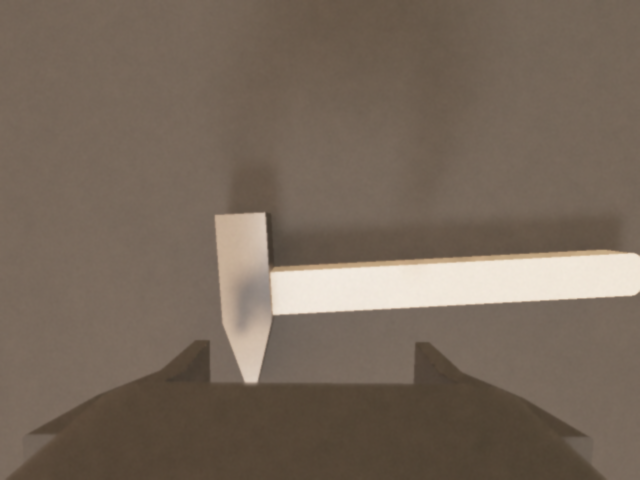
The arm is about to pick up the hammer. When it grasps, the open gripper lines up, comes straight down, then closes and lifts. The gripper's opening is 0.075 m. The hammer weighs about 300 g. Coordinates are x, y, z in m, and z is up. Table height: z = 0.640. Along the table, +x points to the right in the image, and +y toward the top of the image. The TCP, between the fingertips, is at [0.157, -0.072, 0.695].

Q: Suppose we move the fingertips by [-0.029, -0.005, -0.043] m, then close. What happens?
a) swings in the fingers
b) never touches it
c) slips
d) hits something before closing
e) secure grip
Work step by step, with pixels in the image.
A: Open fingertips: [176, 340] and [330, 342]
Their height above the table: 0.012 m
Way in: clear.
The fingers overlap it by 0.010 m from their tips.
Width at the pads: 0.019 m
Once gripped, the pads press on it about 15° from head-on.
Weight: about 300 g
Center of mass: [273, 285], 0.029 m horizontally from the middle of where it's gripped
The pads can hold that.
Answer: e
